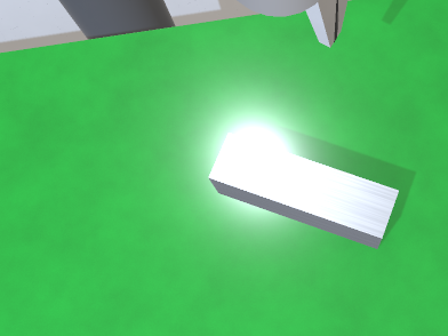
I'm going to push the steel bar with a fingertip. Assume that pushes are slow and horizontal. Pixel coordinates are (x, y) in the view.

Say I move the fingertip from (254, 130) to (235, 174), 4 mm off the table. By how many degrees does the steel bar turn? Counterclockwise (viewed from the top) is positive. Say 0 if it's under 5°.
23
